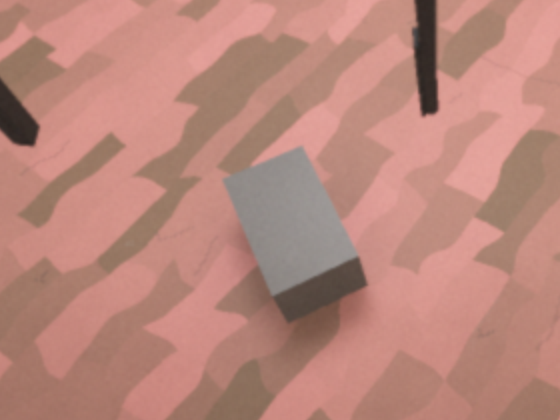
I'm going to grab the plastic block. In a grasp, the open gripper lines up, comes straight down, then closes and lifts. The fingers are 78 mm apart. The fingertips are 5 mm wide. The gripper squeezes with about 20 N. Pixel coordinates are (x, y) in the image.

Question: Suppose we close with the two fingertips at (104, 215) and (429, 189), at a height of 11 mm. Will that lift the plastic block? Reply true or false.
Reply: true
